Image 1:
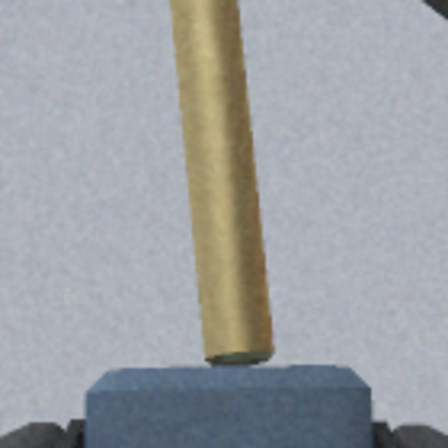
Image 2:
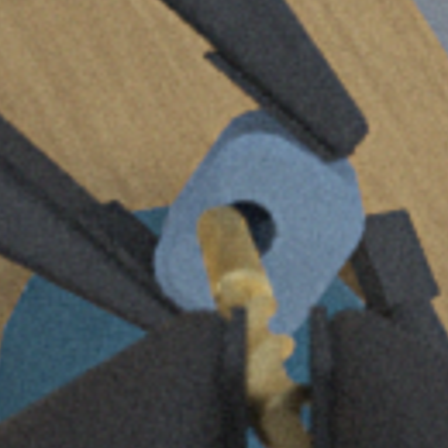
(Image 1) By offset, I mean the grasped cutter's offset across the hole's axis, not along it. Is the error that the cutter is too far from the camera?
No
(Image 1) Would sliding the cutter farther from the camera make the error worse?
No
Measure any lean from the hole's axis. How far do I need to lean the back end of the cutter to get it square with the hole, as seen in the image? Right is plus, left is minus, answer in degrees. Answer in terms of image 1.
5°
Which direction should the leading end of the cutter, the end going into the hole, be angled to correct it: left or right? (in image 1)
left
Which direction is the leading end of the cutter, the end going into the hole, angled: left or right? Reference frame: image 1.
right
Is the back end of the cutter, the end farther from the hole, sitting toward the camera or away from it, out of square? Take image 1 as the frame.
Away from it
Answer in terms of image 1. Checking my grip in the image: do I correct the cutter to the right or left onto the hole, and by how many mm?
Left, 1.5 mm
